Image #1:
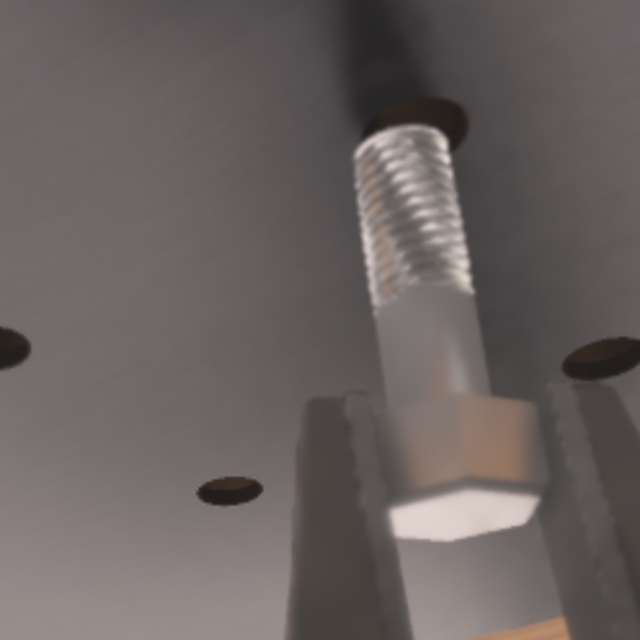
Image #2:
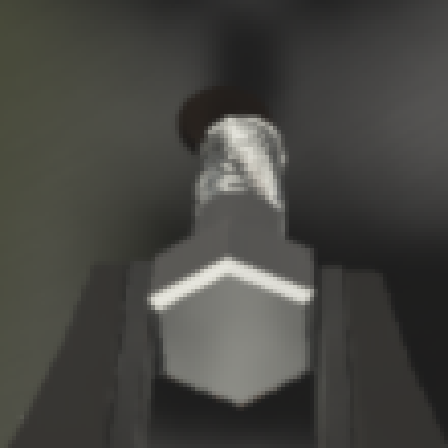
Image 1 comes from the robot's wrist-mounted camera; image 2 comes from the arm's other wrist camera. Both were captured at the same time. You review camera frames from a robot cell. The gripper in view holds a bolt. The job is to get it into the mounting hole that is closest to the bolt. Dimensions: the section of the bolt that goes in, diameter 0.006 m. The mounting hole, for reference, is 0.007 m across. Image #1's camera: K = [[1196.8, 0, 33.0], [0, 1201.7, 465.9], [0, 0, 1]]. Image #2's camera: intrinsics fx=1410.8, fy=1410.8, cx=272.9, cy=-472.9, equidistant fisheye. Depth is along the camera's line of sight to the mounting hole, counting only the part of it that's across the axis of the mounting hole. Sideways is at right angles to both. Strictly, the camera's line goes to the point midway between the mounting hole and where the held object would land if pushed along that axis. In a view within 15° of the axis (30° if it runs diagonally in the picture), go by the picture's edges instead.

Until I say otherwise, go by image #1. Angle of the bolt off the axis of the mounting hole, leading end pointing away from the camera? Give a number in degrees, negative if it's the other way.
-6

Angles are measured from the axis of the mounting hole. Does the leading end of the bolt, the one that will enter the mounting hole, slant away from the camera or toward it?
toward

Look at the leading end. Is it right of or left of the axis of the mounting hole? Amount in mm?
1.1 mm left

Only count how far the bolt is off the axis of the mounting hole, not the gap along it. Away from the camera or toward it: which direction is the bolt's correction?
Away from the camera.

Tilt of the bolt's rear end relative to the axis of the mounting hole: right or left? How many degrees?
2° left
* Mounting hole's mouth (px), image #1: (414, 135)
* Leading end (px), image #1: (399, 150)
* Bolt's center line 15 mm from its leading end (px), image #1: (432, 359)
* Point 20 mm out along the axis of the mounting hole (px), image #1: (467, 396)
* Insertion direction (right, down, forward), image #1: [-0.01, -0.89, 0.46]
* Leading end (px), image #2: (242, 150)
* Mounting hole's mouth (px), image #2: (224, 125)
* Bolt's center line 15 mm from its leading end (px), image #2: (238, 253)
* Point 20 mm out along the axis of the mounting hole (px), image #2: (214, 291)
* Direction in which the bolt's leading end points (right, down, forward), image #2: [0.00, -0.03, 1.00]
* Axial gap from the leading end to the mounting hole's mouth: 2.0 mm
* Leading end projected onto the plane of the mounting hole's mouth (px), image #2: (243, 136)
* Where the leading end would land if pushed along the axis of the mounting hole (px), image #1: (394, 127)
